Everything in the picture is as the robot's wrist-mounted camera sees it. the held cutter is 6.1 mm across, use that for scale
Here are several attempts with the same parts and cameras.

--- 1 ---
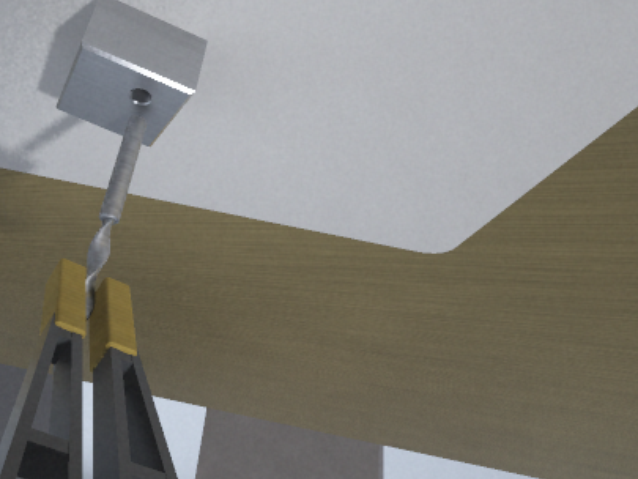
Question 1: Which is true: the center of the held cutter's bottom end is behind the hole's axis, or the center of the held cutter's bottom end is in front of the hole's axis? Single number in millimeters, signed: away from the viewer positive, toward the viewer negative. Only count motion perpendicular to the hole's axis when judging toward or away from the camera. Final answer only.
8
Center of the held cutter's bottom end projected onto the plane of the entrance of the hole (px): (140, 114)

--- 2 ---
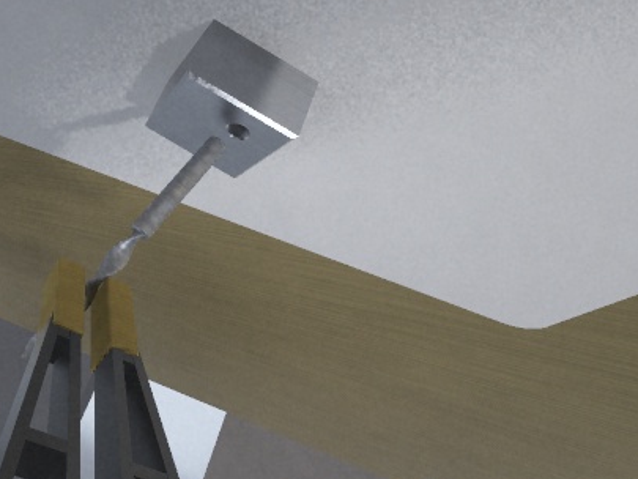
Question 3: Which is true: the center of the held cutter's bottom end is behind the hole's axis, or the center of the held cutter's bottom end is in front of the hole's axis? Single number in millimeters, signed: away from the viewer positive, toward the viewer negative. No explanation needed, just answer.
2
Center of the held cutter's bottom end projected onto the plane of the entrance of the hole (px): (224, 129)

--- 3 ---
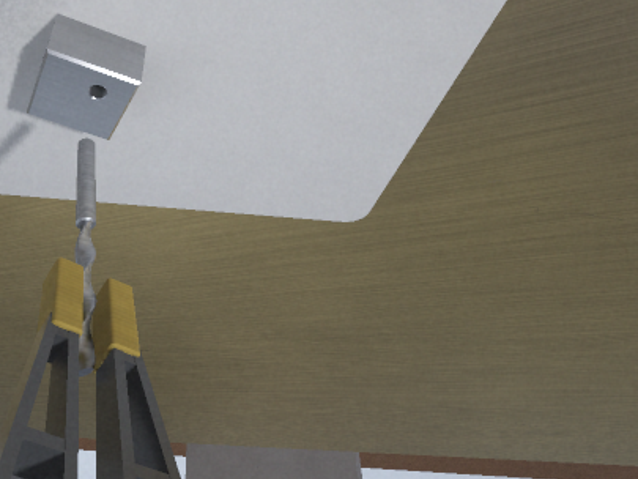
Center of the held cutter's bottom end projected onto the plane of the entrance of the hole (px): (96, 92)

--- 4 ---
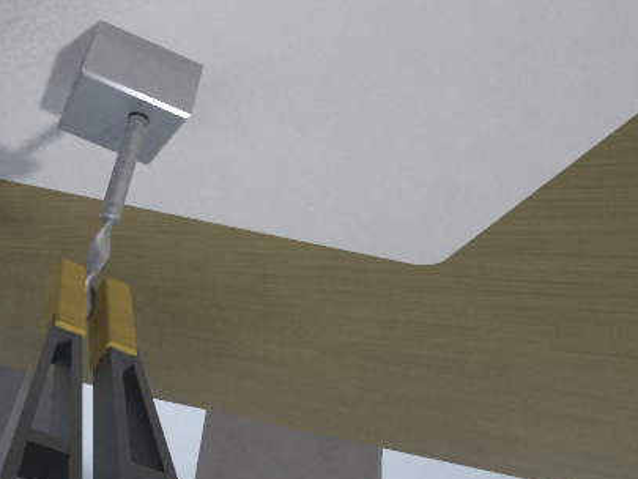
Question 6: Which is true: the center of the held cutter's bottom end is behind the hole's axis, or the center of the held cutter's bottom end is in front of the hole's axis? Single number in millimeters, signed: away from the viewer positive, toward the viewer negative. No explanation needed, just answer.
0
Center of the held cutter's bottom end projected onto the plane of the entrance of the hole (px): (138, 119)

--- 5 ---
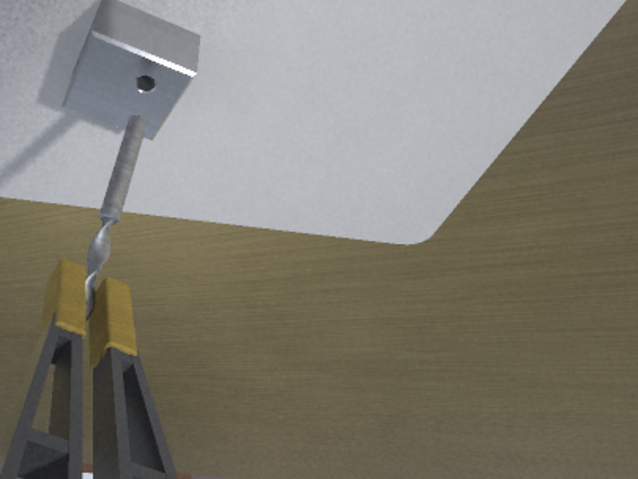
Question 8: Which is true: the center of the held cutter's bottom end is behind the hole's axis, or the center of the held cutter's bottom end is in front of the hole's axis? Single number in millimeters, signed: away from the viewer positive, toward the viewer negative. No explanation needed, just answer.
3
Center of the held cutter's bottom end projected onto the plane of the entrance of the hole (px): (144, 90)
